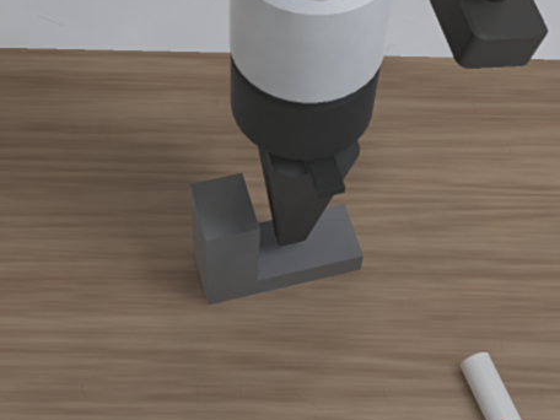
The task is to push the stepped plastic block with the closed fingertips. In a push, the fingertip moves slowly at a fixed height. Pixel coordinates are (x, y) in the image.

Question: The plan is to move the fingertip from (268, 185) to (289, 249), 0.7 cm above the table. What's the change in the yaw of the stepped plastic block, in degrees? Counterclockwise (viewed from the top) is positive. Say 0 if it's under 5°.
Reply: -27
